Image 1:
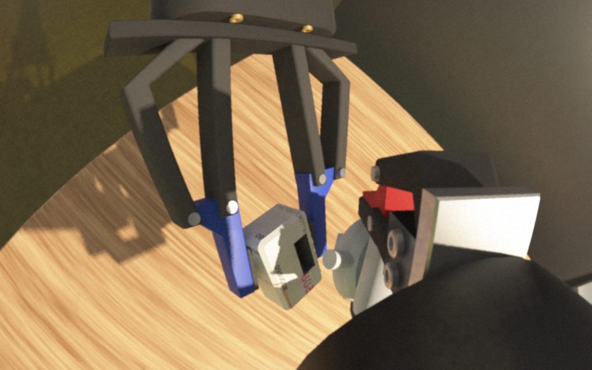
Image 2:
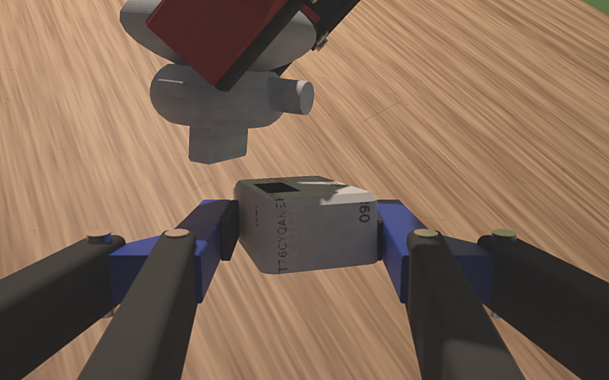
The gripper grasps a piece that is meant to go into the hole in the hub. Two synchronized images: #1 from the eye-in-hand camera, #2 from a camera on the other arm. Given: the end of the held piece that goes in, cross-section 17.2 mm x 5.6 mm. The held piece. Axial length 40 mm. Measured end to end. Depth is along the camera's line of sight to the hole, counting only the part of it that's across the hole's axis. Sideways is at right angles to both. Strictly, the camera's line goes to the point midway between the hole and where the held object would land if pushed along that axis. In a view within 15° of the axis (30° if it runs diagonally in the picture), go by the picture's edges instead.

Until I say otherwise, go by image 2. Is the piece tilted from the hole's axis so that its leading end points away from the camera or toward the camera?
away

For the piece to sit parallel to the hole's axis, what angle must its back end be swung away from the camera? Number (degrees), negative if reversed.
7

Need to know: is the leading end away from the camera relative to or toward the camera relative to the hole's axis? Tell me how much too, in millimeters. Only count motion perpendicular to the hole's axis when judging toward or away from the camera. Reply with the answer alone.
away, 2.7 mm

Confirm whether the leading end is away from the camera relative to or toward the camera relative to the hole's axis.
away

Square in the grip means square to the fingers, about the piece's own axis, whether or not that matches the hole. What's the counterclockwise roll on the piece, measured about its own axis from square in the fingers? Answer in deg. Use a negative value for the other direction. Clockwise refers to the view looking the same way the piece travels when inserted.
-22

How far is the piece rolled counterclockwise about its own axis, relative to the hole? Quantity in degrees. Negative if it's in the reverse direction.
-40

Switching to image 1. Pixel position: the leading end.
(337, 250)

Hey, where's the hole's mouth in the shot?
(305, 255)

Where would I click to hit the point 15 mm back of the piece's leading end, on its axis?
(362, 259)

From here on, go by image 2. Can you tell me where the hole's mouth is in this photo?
(275, 187)

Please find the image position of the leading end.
(218, 158)

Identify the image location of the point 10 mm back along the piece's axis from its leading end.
(220, 118)

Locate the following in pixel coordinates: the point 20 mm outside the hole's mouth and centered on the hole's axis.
(272, 105)

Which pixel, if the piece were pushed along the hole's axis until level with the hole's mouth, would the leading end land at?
(220, 188)

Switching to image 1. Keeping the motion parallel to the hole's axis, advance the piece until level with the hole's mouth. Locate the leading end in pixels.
(325, 246)

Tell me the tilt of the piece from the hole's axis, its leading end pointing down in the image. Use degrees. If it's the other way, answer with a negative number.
1

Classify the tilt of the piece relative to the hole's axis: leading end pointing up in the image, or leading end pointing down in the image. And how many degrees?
down, 1 deg

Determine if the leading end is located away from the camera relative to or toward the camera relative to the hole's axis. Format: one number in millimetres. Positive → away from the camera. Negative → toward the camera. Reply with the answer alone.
11.7

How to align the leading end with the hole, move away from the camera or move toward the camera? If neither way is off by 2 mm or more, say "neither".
toward
